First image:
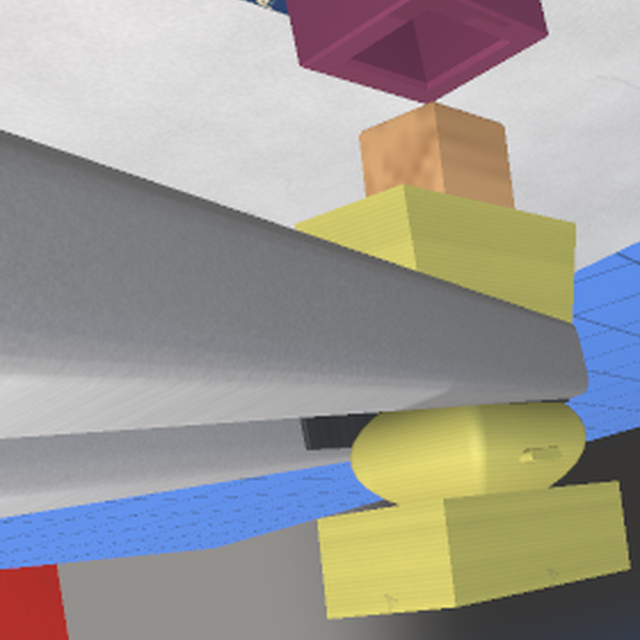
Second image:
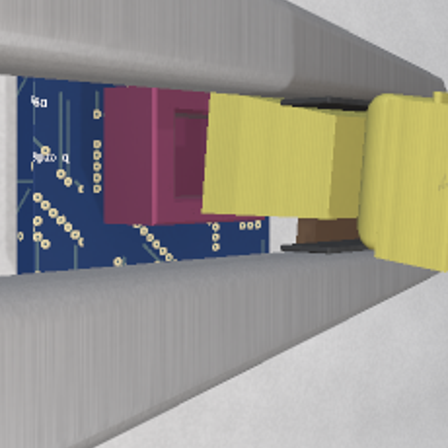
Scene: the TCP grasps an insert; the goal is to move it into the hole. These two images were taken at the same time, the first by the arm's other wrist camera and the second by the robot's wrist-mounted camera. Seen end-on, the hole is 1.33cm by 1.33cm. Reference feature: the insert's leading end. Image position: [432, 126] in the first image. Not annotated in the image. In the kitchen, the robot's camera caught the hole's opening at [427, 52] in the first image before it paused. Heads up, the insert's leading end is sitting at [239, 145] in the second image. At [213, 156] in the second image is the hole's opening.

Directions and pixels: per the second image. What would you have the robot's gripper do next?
Tilt the insert's rear end 6.3° toward the top of the picture, pivoting on its tip. Move the insert 0.15 cm toward the bottom of the picture and 0.38 cm away from the viewer. Then push it straight in.

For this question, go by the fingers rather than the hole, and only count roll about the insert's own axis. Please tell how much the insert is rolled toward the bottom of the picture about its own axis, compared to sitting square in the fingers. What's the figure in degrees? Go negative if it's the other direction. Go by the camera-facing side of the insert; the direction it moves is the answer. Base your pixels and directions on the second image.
0.0
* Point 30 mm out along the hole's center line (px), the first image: [479, 286]
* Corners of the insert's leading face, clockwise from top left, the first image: [362, 130], [433, 101], [500, 122], [431, 149]
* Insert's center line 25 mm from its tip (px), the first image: [457, 336]
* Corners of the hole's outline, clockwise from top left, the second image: [177, 112], [246, 116], [246, 196], [177, 198]
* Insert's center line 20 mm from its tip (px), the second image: [332, 159]
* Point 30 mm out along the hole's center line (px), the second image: [348, 153]
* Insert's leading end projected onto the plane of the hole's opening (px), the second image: [192, 146]
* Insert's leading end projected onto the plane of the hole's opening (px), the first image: [412, 39]

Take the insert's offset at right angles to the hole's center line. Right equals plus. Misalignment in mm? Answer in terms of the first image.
-1.4 mm

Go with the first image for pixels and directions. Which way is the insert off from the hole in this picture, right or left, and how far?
Left, 1.4 mm
